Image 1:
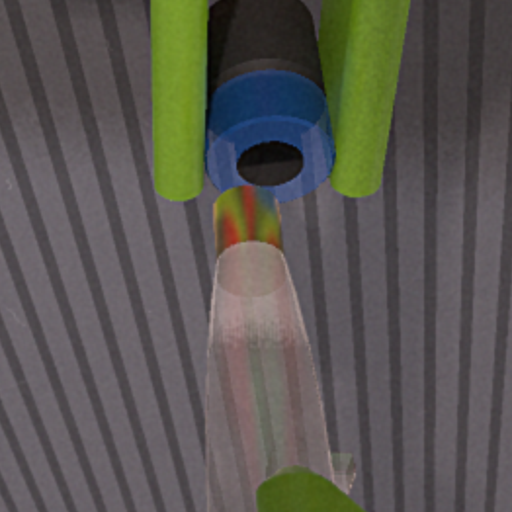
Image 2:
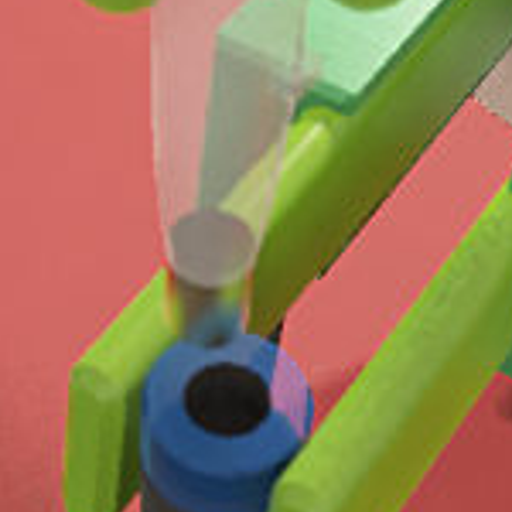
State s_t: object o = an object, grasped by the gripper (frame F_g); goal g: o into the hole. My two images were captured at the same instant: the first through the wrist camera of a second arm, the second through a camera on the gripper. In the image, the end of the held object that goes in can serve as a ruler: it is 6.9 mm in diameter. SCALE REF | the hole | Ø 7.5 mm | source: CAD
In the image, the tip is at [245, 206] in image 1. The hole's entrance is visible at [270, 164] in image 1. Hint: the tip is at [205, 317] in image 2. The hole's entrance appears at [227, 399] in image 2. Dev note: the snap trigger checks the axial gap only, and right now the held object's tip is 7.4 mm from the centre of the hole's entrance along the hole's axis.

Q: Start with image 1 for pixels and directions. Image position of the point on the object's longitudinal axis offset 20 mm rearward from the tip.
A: [259, 359]
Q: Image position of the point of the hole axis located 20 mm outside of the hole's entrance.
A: [287, 311]
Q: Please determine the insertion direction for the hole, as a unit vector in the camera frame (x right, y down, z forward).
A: [0.03, -0.76, 0.65]
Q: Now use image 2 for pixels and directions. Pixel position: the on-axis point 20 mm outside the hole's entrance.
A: [236, 255]
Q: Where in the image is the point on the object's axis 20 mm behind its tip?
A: [218, 151]
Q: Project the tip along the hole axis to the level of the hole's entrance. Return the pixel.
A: [203, 368]
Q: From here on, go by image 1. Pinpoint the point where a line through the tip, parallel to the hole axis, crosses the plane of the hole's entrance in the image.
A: [241, 155]
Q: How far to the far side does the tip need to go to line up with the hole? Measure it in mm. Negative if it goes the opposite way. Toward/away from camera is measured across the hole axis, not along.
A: 1.9
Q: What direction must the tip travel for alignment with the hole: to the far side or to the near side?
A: Far side
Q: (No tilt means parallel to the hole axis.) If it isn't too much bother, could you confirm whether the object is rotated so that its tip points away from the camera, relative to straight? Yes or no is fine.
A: Yes
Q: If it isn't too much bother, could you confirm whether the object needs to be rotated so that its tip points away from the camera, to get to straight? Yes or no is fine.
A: No
